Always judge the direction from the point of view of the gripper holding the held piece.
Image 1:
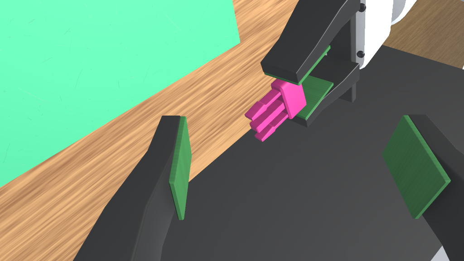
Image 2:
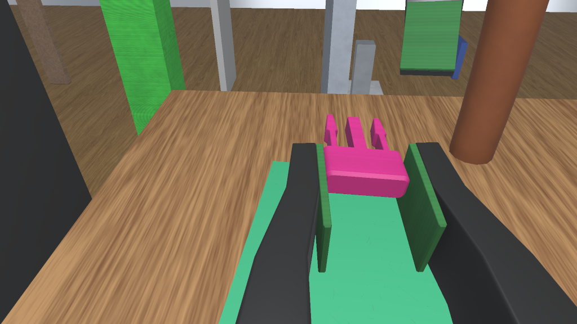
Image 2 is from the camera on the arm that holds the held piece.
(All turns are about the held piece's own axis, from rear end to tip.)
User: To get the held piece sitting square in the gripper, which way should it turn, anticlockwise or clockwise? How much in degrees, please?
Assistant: anticlockwise, 4.9°
